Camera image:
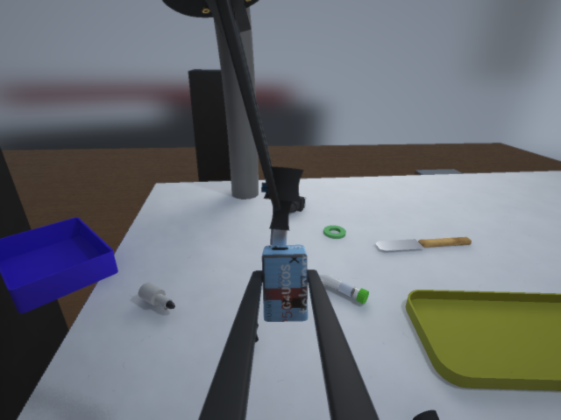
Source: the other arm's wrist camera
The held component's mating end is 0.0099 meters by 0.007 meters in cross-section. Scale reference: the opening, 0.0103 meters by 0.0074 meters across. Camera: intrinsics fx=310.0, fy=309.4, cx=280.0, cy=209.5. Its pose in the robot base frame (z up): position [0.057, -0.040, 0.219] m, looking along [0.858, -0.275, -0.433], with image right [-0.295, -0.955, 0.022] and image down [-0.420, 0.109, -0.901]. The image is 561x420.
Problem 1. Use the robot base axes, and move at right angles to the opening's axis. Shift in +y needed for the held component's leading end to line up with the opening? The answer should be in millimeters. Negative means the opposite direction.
-1
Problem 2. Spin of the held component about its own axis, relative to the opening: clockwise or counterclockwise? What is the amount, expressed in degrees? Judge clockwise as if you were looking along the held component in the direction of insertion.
Can't tell exactly from this view: somewhere between 8.0° clockwise and 21.0° counterclockwise. I'd look again from closer, or from another side.
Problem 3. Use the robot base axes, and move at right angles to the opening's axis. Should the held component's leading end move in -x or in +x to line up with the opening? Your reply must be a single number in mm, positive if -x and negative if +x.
1
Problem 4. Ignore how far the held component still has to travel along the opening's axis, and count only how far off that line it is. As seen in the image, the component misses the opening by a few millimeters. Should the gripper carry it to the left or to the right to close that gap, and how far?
To the right, 1 mm
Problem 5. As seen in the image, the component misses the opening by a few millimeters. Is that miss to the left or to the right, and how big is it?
To the left, 1 mm
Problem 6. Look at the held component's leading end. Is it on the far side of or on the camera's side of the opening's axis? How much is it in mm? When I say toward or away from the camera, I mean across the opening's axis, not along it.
Hard to tell from this view: somewhere between 7 mm to the camera's side and 3 mm to the far side. I'd look again from closer, or from another side.
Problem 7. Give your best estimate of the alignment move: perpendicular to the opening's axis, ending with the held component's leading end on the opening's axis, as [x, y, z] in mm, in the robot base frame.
[-1.3, -0.8, 0.4]
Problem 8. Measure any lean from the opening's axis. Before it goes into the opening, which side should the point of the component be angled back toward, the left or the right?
It should be angled back toward the right.
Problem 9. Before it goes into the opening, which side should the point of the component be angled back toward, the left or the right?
It should be angled back toward the right.
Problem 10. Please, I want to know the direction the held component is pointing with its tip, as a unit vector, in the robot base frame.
[-0.34, 0.18, -0.92]
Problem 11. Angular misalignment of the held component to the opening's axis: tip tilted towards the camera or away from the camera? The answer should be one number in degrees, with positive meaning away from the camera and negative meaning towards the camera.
-3.9
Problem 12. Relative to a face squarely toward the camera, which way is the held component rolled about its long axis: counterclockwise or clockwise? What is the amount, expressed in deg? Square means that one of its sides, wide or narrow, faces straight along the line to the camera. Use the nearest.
Can't tell exactly from this view: somewhere between 17.0° clockwise and 12.0° counterclockwise. I'd look again from closer, or from another side.
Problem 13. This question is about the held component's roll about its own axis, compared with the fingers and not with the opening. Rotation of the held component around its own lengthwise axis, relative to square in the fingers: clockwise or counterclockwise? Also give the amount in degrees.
Hard to tell from this view: probably between 24.0° clockwise and 5.0° counterclockwise. A closer look or another angle would help.
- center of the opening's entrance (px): (279, 248)
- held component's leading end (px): (277, 245)
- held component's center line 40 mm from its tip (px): (284, 178)
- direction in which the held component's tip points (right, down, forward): [-0.09, 0.99, 0.05]
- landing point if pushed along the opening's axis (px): (278, 248)
